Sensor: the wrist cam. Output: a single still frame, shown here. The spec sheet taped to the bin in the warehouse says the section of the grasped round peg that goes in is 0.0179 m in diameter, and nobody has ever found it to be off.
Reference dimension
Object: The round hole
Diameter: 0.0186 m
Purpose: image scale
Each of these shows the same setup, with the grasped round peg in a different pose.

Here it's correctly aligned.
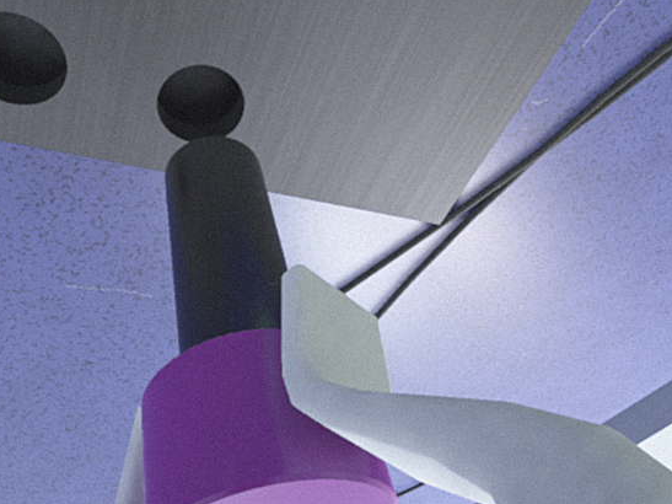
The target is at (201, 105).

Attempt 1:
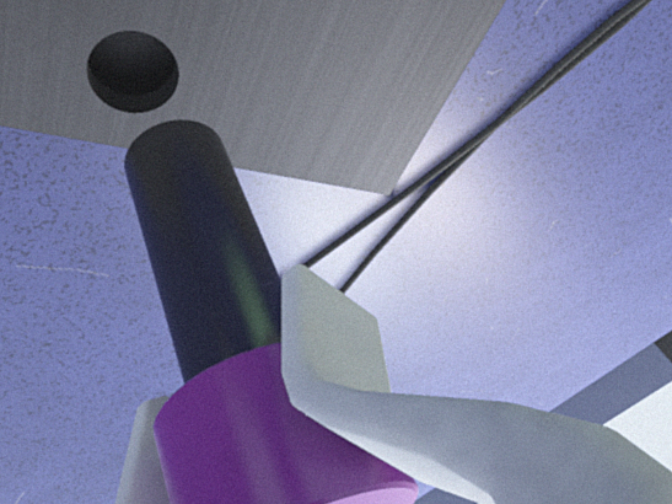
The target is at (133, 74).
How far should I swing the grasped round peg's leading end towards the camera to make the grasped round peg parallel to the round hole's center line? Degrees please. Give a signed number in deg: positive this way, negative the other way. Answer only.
-6
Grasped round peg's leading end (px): (175, 161)

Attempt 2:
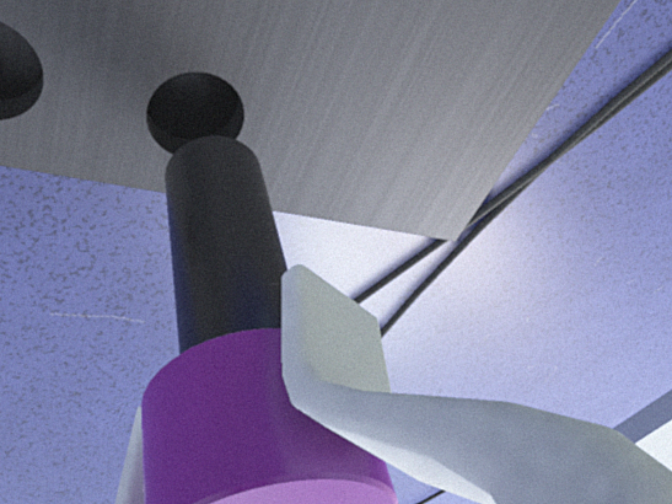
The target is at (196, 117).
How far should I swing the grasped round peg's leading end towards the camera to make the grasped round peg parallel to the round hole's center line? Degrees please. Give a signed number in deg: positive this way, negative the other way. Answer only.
-1
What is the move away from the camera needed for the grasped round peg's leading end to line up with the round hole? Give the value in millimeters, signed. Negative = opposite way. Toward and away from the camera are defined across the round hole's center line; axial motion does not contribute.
-6.1
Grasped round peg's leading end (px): (213, 177)

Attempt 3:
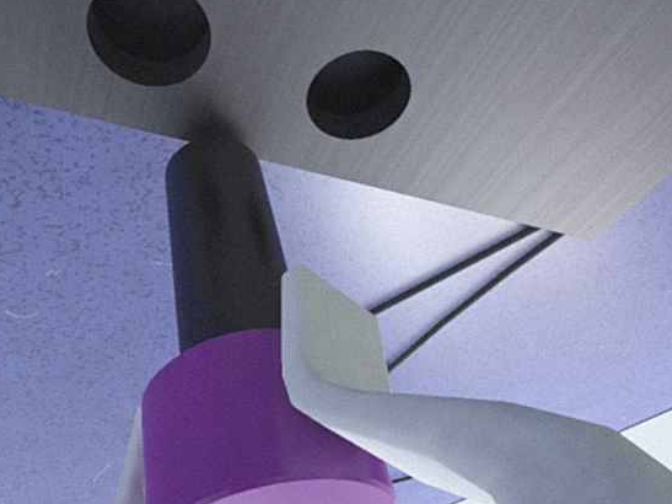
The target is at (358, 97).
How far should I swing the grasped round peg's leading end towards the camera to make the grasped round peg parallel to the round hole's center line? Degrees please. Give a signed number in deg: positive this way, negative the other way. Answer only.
5
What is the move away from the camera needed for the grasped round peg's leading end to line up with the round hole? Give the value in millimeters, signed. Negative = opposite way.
-10.5
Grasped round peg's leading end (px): (213, 177)

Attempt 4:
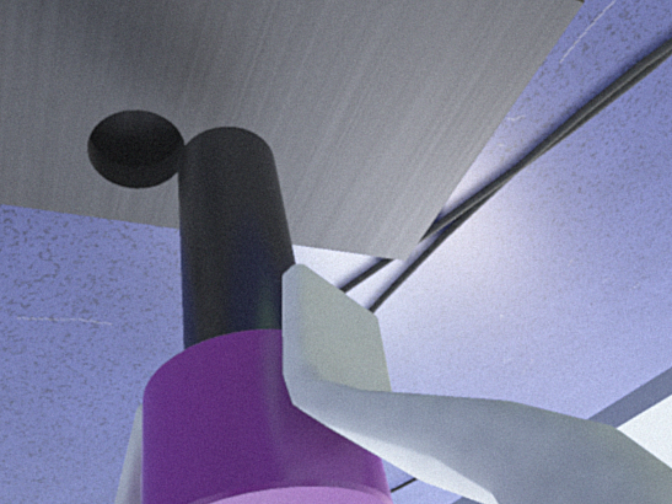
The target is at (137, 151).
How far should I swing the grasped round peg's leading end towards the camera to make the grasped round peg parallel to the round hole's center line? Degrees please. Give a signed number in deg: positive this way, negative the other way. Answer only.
0
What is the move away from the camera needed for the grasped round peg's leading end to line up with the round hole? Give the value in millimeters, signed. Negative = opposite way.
2.7
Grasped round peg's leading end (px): (226, 167)

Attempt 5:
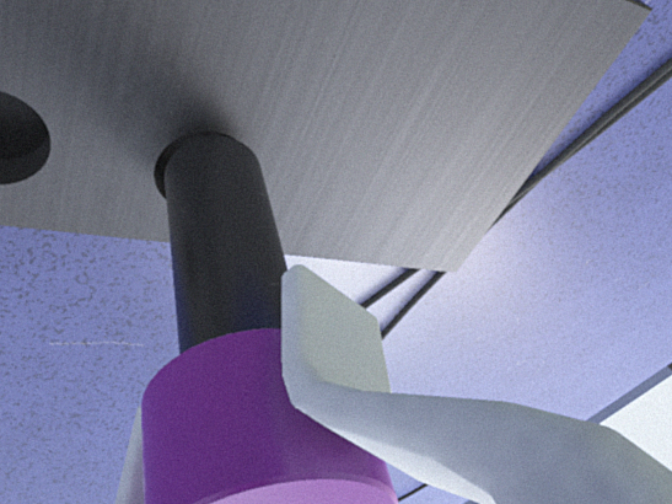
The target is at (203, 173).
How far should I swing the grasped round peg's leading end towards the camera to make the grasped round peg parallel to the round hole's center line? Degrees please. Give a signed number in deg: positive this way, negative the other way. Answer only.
2
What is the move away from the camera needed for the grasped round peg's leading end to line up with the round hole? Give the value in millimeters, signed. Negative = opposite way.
0.9
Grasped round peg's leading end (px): (213, 177)
